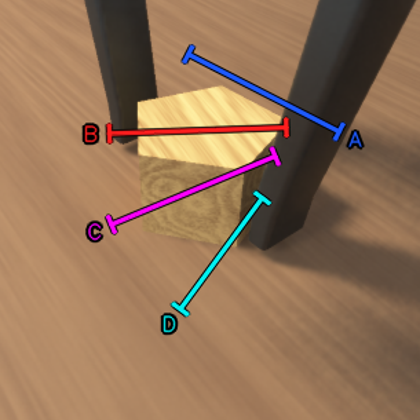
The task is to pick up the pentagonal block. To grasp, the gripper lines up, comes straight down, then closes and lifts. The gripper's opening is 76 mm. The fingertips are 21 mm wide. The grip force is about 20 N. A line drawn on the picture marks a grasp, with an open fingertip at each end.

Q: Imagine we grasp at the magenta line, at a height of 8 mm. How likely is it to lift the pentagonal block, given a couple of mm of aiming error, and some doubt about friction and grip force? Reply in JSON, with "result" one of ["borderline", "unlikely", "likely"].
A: {"result": "likely"}
